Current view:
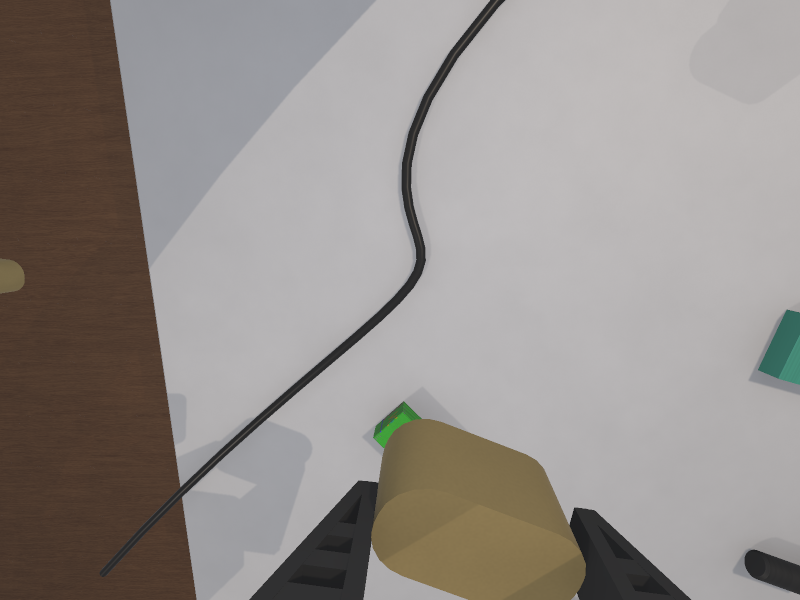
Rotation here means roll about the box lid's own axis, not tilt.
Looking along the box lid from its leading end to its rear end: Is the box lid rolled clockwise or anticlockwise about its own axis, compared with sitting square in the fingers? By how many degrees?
16° anticlockwise
